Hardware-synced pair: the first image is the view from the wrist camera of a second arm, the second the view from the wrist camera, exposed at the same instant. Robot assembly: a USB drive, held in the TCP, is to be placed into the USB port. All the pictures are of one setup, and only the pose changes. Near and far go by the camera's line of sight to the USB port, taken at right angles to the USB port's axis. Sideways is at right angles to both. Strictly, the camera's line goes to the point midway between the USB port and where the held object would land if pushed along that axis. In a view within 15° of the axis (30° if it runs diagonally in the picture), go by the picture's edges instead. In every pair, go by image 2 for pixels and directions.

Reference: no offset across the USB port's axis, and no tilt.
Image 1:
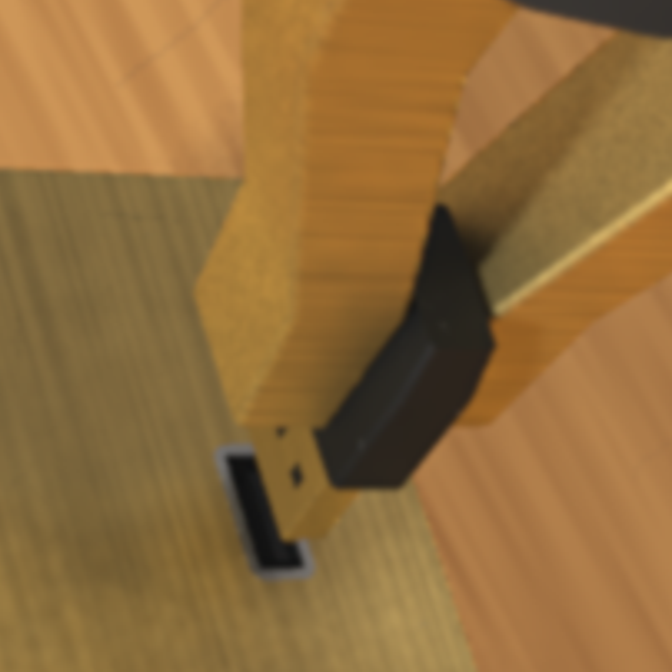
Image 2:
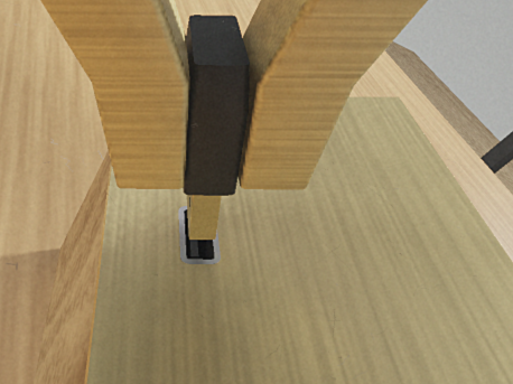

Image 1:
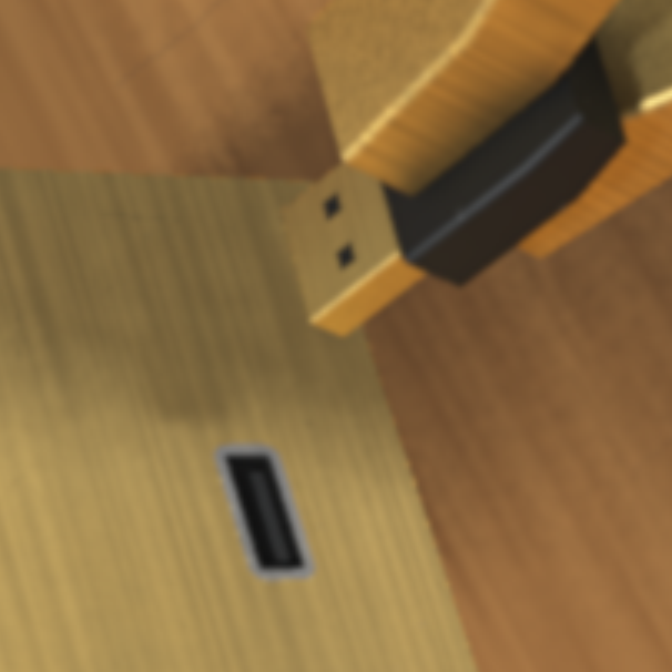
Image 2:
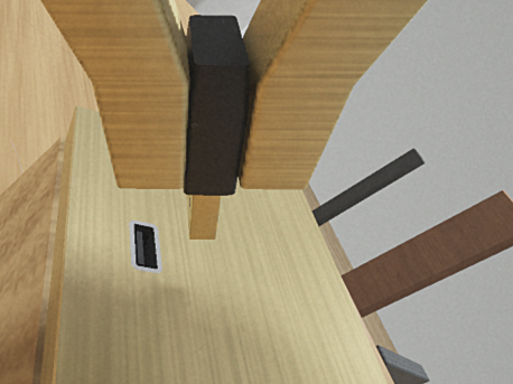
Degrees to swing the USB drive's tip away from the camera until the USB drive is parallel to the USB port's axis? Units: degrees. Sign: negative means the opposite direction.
-10

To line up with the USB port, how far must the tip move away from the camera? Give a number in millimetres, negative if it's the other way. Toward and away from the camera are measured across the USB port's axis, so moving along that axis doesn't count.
8.8

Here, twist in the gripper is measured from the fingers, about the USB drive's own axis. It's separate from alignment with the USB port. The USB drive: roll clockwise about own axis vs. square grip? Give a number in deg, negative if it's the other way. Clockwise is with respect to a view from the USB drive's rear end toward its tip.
0

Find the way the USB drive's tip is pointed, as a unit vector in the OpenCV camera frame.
[-0.01, 0.71, 0.71]

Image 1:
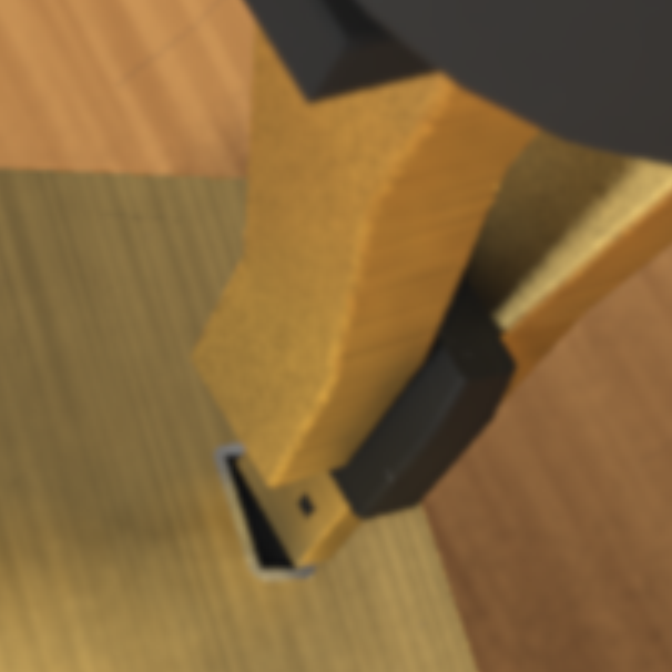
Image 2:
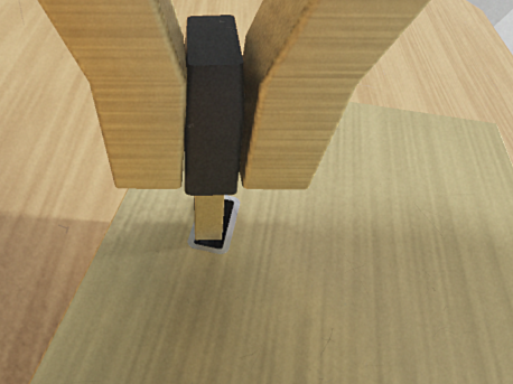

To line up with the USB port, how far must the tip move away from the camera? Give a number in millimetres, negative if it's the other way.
-0.5

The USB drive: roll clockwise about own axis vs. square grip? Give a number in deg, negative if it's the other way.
2

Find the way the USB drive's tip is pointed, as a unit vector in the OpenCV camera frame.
[0.04, 0.71, 0.70]

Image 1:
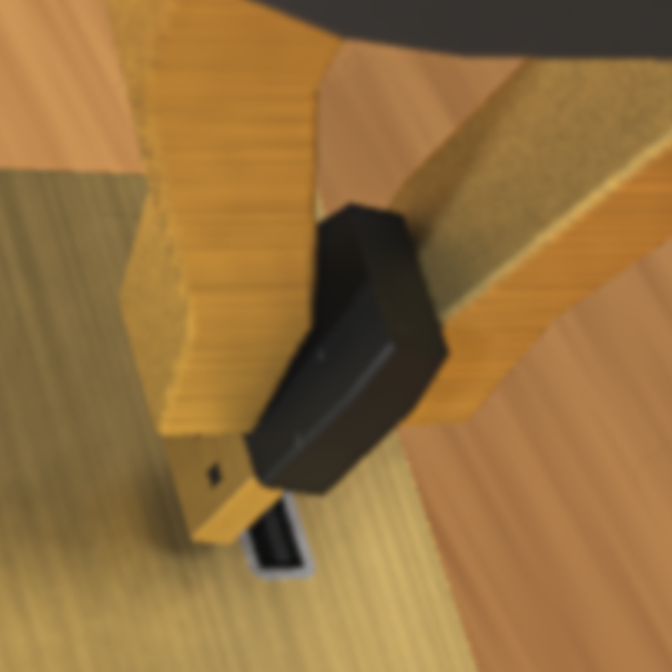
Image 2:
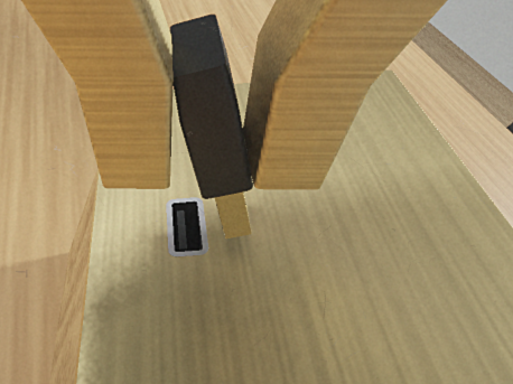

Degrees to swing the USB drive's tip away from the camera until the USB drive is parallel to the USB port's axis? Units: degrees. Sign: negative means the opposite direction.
-1

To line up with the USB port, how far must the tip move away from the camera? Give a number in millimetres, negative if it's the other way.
0.0

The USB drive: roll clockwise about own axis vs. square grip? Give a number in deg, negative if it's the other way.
0

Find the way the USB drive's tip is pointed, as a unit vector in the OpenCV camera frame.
[0.27, 0.67, 0.69]

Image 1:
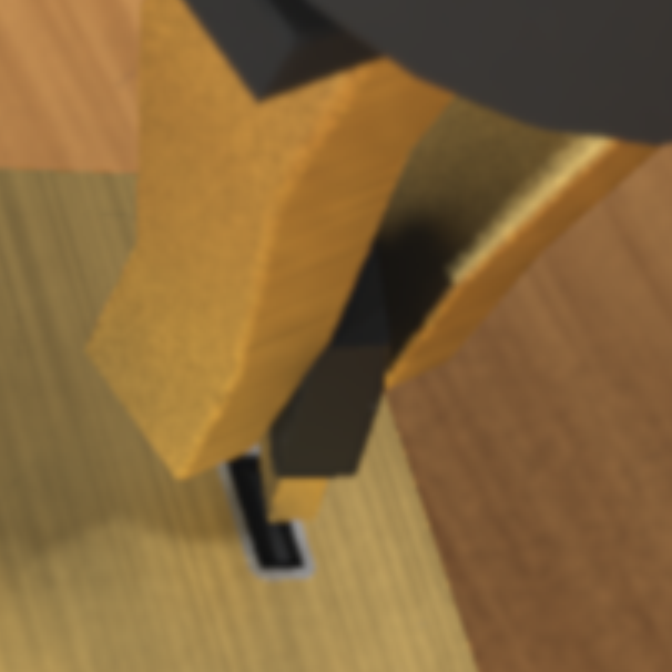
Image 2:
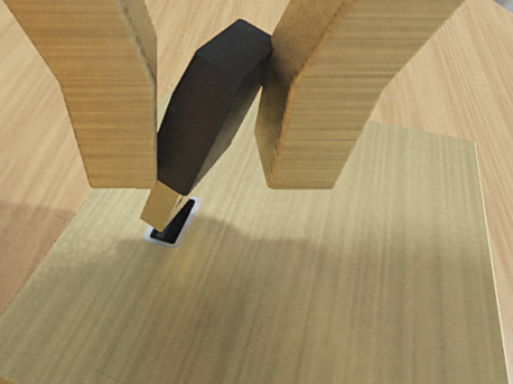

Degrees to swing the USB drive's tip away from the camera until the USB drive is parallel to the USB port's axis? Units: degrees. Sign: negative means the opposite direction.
-4

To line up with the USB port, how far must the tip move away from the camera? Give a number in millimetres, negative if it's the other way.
1.9

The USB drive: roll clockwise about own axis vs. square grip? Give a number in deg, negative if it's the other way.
31

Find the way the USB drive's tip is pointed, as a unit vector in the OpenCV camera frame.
[-0.29, 0.62, 0.73]
